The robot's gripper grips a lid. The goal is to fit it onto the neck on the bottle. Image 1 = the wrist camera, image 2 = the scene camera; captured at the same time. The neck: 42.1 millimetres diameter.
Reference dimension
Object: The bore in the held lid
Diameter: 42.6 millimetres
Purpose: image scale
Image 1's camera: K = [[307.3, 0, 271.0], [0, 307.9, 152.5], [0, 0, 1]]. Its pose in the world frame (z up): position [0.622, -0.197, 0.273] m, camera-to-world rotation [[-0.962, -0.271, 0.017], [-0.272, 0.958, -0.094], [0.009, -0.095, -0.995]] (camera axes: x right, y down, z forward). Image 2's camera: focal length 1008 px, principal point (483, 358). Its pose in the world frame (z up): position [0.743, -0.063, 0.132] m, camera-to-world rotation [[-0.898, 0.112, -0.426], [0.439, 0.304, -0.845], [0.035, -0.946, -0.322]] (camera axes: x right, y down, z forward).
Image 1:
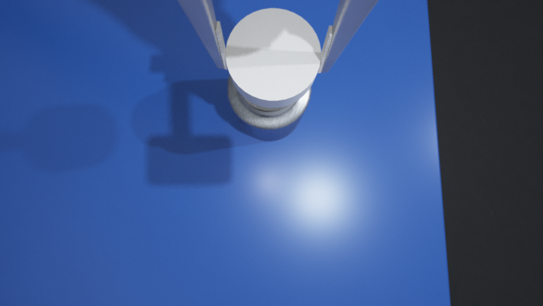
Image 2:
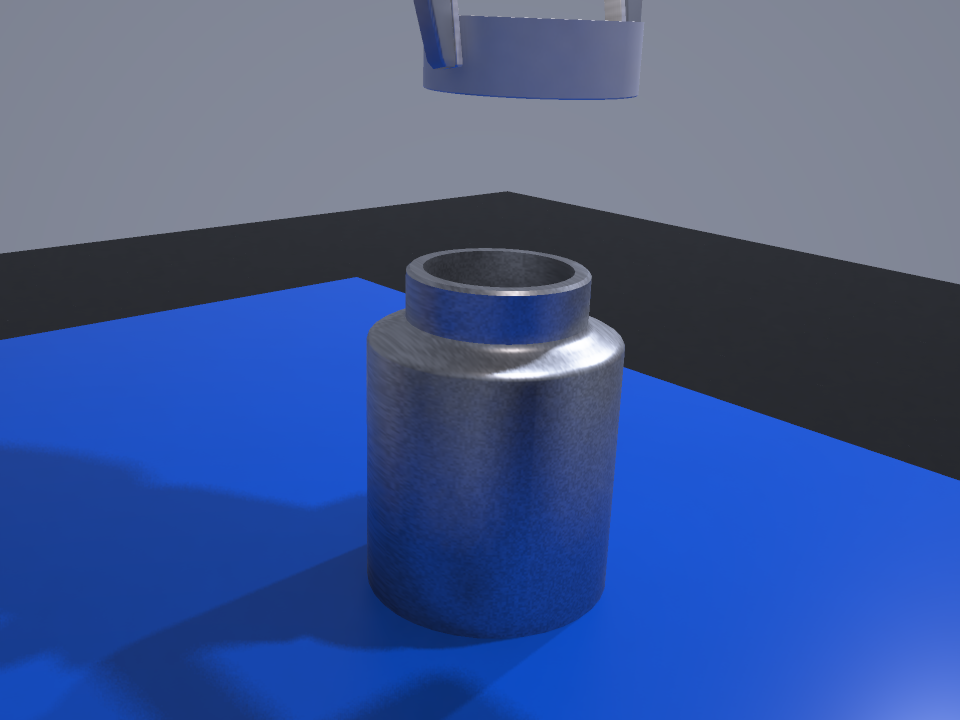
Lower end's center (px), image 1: (272, 65)
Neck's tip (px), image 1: (269, 80)
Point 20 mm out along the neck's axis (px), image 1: (269, 68)
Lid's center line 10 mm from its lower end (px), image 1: (273, 57)
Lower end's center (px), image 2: (530, 90)
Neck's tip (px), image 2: (498, 267)
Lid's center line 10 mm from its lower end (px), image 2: (532, 41)
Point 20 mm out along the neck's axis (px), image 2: (502, 179)
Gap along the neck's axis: 39.3 mm
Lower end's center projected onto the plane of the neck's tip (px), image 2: (521, 271)
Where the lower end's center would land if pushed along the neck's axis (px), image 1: (272, 88)
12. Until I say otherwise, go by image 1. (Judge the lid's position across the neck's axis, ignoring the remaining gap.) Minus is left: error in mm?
2.0 mm
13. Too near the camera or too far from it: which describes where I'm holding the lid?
Too near the camera.
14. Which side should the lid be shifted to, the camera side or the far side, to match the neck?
The far side, 5.4 mm.
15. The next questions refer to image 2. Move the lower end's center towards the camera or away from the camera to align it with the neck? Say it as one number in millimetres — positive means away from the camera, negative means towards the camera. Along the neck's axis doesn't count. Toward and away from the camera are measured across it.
2.6
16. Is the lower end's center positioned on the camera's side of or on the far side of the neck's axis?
Camera's side
